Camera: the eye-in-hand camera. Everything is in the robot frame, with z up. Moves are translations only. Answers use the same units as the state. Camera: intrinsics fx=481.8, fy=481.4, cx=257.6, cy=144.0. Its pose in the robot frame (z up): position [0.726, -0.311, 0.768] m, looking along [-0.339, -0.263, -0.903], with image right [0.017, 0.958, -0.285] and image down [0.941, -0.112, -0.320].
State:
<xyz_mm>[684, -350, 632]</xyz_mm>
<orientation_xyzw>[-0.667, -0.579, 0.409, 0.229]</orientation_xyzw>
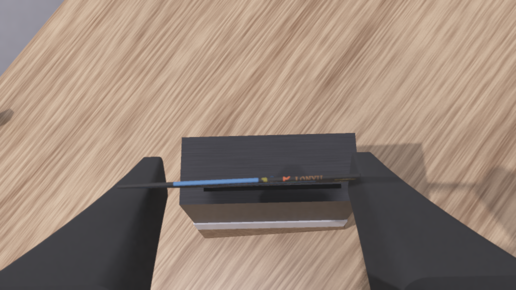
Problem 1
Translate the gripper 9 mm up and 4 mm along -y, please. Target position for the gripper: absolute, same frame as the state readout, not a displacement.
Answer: [684, -354, 641]
